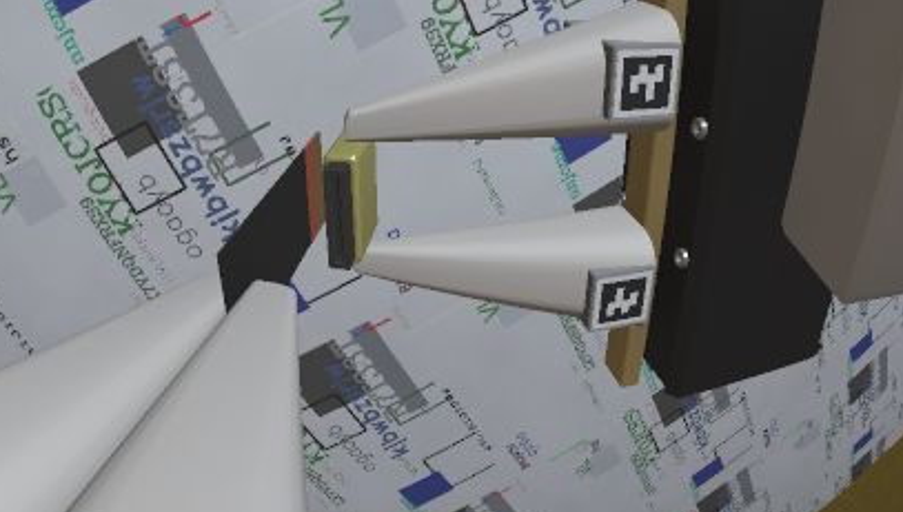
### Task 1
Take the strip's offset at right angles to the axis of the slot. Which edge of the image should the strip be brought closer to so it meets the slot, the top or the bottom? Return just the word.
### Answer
bottom
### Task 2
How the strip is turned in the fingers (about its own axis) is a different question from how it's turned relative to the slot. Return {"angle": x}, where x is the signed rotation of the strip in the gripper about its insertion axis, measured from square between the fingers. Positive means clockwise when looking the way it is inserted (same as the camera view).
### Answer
{"angle": -3}
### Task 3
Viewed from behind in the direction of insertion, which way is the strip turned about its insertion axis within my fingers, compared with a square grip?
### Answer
Anticlockwise
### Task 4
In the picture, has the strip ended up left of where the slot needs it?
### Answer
Yes
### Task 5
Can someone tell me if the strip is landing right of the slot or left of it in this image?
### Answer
It's landing left of it.
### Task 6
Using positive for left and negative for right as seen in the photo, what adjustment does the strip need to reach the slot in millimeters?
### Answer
-1.2 mm
